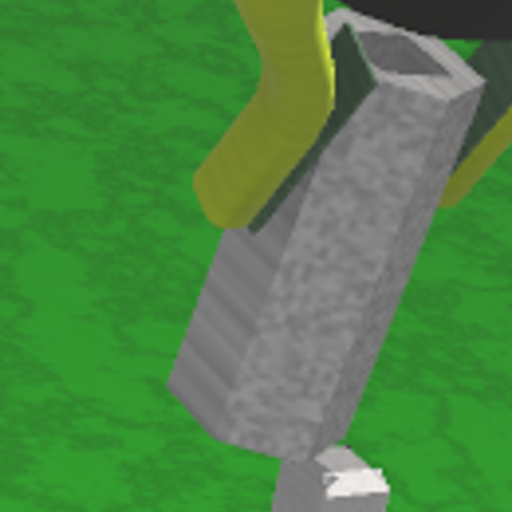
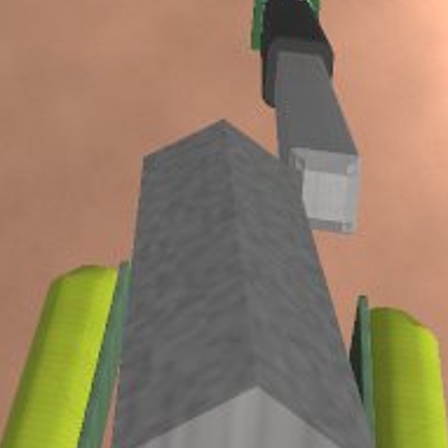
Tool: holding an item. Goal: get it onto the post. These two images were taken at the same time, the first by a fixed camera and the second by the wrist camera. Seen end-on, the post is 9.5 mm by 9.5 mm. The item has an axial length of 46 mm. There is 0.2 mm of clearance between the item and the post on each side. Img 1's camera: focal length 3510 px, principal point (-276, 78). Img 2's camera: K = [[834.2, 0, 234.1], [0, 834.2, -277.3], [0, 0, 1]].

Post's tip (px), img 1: (338, 459)
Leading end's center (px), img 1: (254, 414)
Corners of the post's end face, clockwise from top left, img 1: (292, 446), (347, 441), (385, 472), (329, 478)
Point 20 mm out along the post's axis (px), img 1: (372, 303)
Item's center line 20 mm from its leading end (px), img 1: (313, 262)
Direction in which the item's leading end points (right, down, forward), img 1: [-0.26, 0.88, 0.40]
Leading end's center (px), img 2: (214, 208)
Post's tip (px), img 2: (323, 195)
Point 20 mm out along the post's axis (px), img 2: (337, 262)
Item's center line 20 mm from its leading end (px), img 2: (221, 310)
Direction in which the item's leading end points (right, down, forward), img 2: [-0.06, 0.09, 0.99]
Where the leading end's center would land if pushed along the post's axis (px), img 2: (217, 187)
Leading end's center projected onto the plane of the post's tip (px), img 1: (242, 472)

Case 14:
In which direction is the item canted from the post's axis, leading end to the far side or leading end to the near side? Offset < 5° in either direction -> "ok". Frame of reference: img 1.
ok

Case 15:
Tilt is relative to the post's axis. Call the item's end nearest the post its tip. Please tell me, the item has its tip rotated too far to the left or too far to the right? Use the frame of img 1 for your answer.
Too far to the left.

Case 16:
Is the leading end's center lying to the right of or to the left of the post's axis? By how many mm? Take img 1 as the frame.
10 mm left

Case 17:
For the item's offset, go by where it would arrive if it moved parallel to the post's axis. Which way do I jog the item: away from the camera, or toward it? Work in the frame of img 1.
away

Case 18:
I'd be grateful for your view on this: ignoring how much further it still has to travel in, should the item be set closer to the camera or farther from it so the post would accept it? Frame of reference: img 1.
farther

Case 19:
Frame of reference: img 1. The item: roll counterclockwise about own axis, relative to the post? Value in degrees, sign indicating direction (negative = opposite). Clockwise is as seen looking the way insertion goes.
0
